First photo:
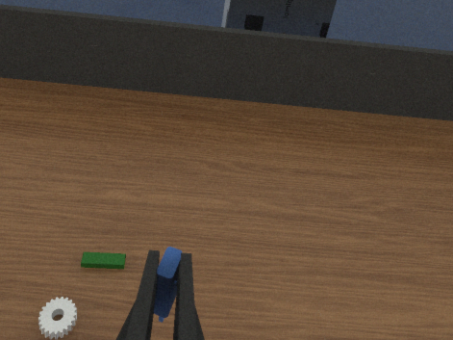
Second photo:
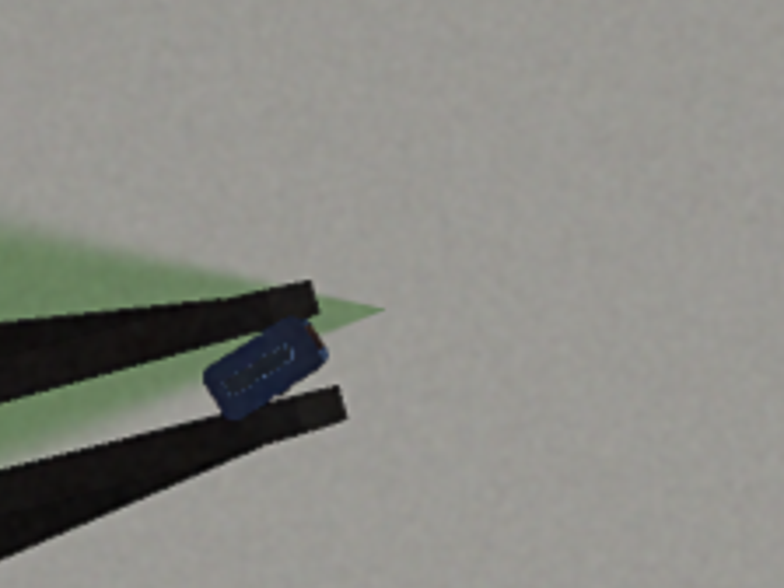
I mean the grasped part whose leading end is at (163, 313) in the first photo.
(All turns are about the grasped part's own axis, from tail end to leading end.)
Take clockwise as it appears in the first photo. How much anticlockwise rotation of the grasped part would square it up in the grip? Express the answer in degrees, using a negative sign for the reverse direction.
17

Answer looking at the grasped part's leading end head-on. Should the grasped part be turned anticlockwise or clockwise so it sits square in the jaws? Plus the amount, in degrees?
clockwise, 17°

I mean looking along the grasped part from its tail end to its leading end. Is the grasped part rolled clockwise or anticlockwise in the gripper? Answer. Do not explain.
clockwise

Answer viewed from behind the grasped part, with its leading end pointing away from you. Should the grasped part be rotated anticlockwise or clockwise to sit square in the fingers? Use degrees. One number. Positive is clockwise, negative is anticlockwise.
-17
